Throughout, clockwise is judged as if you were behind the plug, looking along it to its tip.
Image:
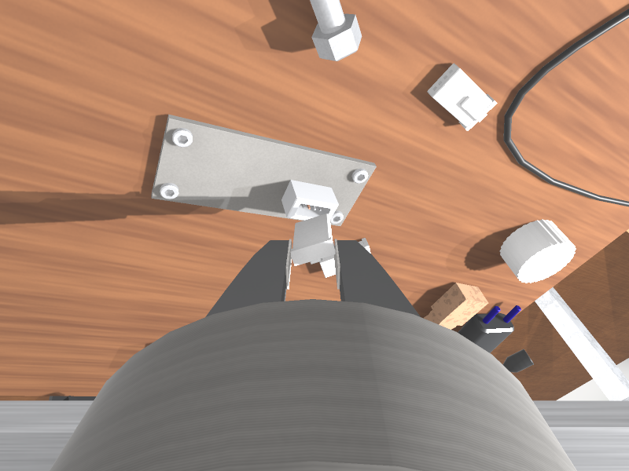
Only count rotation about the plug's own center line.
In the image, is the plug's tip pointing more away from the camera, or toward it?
away

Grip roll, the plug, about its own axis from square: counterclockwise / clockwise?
counterclockwise

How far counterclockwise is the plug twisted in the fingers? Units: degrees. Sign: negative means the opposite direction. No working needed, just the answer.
18
